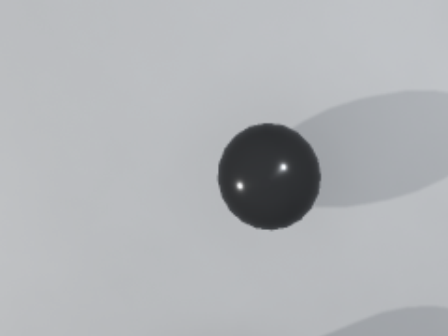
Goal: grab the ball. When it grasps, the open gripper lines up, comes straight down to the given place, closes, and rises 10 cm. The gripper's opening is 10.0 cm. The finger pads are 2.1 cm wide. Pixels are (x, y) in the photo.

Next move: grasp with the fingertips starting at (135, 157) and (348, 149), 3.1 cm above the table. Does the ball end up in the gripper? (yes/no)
yes
